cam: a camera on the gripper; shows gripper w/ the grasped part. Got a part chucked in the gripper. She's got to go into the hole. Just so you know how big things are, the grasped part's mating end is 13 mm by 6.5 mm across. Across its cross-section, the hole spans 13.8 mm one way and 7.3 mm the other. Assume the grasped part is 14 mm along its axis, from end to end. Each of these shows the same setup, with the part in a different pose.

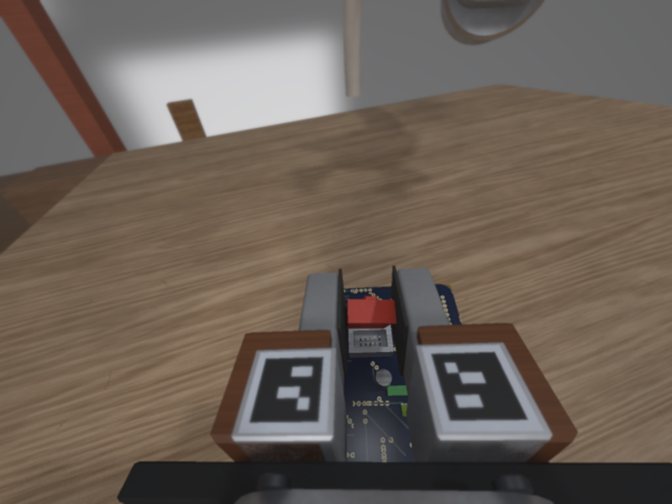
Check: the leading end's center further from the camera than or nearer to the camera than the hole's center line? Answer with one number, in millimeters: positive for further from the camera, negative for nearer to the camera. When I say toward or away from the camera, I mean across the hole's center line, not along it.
-1
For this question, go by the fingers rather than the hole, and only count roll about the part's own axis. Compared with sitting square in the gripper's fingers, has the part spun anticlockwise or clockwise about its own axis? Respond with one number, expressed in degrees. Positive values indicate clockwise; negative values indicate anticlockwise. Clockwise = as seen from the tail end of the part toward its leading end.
1
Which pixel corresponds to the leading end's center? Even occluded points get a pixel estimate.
[364, 319]
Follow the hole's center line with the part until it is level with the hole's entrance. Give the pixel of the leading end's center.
[365, 339]
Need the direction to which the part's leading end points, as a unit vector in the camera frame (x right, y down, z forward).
[-0.06, 0.38, 0.92]
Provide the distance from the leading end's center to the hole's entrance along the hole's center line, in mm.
21 mm

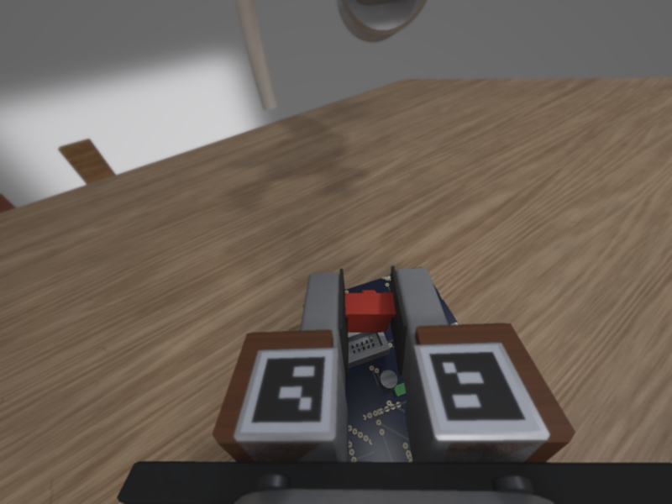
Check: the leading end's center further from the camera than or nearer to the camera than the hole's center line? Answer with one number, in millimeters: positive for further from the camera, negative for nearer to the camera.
1
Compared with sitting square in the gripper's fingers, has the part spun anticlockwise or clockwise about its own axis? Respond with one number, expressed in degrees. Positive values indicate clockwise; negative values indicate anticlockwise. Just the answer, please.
0
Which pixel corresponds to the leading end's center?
[366, 323]
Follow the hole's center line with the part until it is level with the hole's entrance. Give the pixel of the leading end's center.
[366, 339]
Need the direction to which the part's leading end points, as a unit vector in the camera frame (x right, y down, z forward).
[0.02, 0.61, 0.79]
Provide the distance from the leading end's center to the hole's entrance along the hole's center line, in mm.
16 mm
